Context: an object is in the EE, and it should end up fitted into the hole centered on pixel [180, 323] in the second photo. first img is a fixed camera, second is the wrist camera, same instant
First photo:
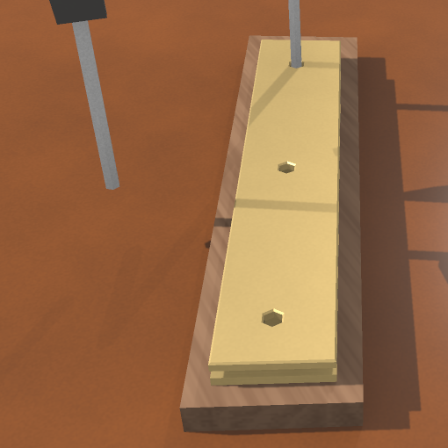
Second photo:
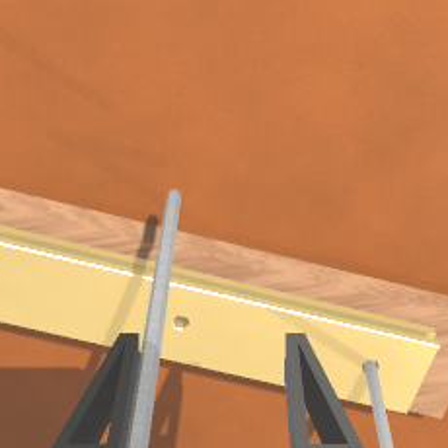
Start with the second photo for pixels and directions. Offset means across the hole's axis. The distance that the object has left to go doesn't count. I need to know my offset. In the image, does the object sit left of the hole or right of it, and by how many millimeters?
Left of it, 5.6 mm

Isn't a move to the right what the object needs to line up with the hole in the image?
Yes

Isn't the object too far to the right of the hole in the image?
No

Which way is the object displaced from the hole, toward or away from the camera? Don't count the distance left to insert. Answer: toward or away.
toward
